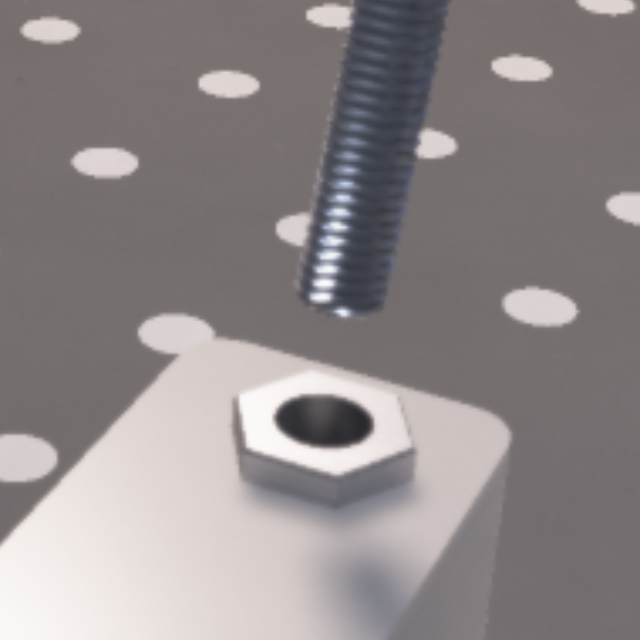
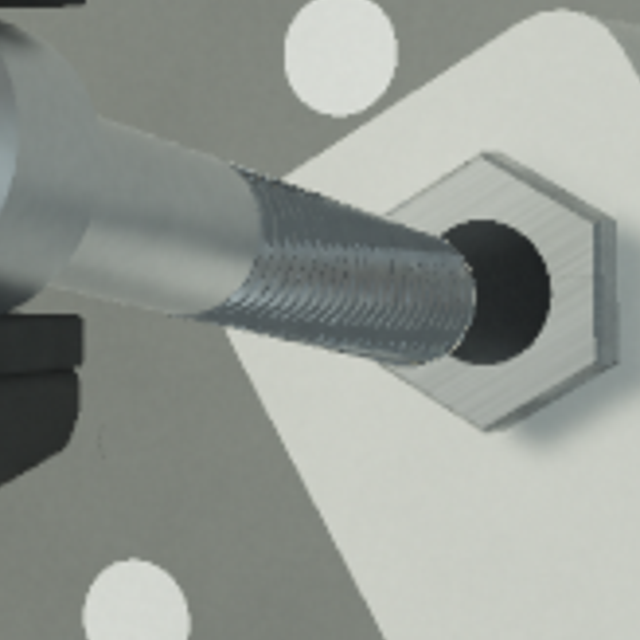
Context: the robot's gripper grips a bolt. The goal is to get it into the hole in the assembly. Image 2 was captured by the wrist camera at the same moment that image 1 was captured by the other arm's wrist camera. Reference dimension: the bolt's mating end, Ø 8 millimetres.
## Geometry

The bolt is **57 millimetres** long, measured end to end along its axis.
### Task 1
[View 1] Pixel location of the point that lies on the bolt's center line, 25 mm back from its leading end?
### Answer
(396, 23)
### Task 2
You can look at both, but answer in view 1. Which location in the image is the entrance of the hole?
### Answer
(323, 420)
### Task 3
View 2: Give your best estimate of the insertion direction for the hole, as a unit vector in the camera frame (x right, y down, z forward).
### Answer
[0.45, 0.02, 0.89]
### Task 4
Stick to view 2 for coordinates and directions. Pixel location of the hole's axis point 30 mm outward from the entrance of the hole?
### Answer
(277, 307)
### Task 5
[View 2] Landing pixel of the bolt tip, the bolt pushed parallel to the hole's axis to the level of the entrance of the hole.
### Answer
(492, 293)
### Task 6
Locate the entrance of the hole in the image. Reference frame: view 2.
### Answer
(482, 292)
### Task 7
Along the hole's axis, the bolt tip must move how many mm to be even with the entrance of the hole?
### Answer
13 mm
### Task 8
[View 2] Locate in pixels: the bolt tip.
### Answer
(413, 299)
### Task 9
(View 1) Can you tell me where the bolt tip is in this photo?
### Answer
(339, 298)
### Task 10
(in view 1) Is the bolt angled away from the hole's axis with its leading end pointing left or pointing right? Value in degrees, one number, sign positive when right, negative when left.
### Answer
-6.0
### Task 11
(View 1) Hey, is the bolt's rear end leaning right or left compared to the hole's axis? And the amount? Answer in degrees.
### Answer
right, 6.0°
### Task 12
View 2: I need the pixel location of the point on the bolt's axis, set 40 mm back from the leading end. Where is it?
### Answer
(80, 203)
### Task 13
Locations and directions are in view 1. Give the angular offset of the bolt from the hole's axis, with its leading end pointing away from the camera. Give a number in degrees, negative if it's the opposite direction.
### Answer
-4.7
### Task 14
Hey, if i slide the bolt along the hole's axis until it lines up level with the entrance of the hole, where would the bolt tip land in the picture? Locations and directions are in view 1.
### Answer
(327, 424)
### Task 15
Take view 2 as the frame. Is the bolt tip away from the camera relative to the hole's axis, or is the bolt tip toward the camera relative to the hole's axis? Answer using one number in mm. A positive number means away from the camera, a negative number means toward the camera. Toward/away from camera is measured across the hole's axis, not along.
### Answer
-1
